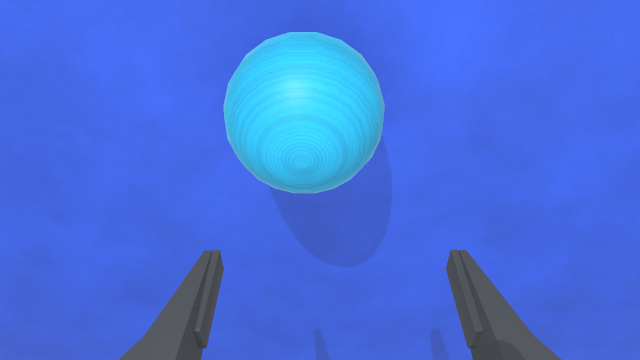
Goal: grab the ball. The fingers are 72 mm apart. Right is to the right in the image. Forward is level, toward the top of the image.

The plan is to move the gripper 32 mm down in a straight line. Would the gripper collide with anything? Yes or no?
No
